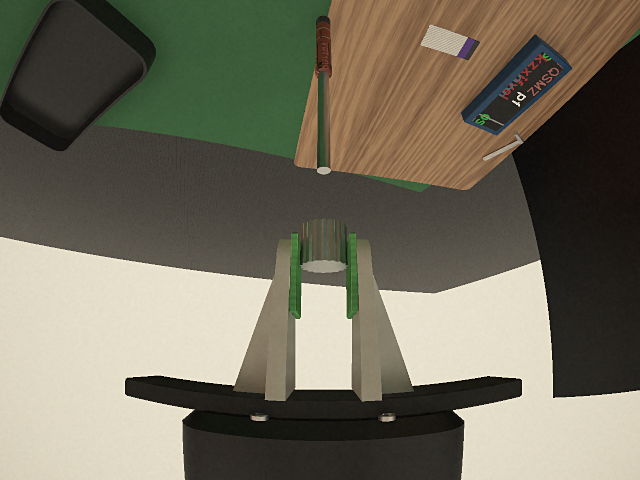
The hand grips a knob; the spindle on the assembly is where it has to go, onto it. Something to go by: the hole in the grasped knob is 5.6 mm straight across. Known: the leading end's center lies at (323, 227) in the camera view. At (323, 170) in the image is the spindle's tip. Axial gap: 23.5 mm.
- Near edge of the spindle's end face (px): (323, 166)
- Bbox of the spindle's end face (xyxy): [316, 166, 330, 174]
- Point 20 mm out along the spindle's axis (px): (323, 218)
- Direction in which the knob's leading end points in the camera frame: [0.00, -0.94, 0.35]
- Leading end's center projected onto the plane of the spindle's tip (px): (323, 170)
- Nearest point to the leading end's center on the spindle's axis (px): (323, 227)
